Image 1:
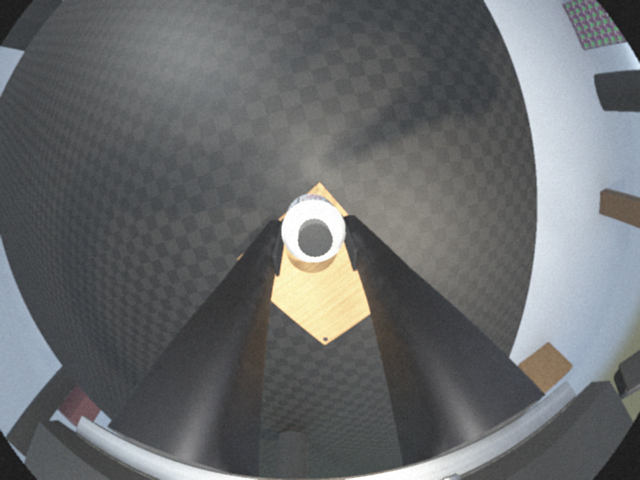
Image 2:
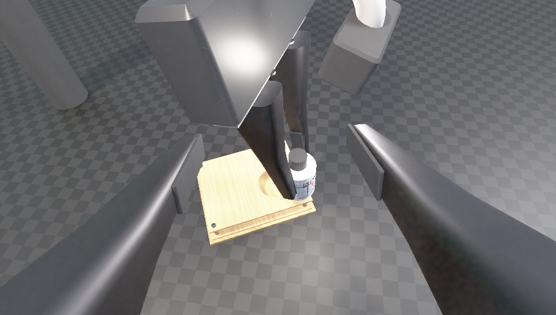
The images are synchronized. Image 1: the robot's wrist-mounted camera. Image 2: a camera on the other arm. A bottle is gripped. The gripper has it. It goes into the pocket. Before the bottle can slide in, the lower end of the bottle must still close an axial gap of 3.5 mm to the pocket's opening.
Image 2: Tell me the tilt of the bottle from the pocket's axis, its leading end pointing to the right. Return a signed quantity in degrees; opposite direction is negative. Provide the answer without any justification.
0

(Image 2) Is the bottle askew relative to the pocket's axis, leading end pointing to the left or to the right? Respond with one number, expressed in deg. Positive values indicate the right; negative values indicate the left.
0

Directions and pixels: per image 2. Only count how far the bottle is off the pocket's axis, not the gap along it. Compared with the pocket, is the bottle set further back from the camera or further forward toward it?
Further forward

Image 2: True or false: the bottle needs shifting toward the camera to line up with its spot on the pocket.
False

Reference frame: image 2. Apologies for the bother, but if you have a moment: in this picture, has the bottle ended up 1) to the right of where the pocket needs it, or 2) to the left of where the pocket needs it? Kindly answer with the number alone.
1

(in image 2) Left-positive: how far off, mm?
-21.1 mm

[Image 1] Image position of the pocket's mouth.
(311, 249)

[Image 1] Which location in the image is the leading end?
(311, 217)

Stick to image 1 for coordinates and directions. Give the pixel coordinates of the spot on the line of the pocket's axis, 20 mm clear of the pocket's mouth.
(312, 261)

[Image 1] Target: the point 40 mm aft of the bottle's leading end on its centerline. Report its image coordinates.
(314, 234)

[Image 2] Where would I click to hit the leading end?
(298, 187)

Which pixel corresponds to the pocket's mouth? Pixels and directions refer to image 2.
(276, 181)

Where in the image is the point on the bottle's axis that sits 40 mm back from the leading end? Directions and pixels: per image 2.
(297, 162)

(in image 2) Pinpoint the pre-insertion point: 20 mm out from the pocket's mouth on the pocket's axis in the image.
(274, 170)

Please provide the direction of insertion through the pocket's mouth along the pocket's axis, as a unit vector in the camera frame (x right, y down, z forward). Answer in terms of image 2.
[0.05, 0.62, 0.78]

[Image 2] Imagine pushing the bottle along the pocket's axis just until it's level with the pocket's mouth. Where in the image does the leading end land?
(297, 189)

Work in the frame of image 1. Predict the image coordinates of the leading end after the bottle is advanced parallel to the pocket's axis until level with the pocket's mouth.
(311, 216)
